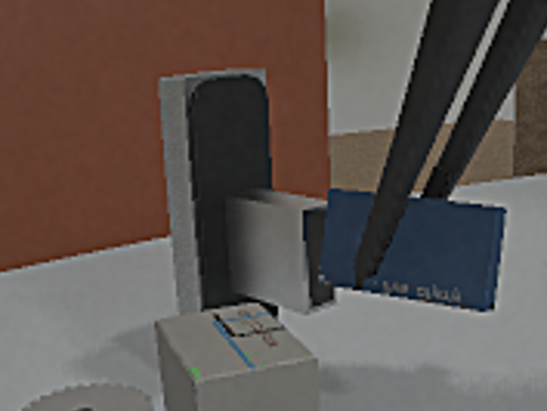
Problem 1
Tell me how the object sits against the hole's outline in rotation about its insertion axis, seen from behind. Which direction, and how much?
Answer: Clockwise, 15 degrees

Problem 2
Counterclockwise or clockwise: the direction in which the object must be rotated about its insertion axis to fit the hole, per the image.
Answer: counterclockwise

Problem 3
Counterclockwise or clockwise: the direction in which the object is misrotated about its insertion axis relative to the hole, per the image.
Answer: clockwise

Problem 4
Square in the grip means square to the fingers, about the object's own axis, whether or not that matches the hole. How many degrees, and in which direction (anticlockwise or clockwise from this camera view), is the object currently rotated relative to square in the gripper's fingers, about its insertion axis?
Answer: 26°, clockwise

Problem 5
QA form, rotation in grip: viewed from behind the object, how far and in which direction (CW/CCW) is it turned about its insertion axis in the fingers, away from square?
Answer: 26° CW

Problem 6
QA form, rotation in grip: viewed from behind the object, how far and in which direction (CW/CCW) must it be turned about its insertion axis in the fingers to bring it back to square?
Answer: 26° CCW

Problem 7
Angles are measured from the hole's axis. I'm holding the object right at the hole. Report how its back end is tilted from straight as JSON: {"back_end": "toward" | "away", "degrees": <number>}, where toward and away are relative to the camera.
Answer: {"back_end": "away", "degrees": 13}

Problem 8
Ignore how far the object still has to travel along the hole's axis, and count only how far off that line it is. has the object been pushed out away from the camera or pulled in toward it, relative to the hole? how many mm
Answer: pulled in toward the camera, 4.8 mm

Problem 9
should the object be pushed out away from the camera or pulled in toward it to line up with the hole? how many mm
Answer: pushed out away from the camera, 4.8 mm

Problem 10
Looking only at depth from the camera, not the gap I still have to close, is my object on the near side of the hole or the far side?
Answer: It's on the near side.

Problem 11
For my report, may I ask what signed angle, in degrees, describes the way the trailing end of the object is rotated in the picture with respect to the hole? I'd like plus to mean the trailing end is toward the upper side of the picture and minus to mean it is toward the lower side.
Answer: +5°

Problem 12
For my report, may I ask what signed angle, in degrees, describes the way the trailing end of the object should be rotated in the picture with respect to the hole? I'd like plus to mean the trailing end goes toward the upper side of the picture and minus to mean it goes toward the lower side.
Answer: -5°

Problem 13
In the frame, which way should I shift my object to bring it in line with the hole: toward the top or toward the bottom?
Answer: bottom

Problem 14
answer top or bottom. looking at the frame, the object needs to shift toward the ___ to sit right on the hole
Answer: bottom

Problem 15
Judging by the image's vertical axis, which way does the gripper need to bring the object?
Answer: Down
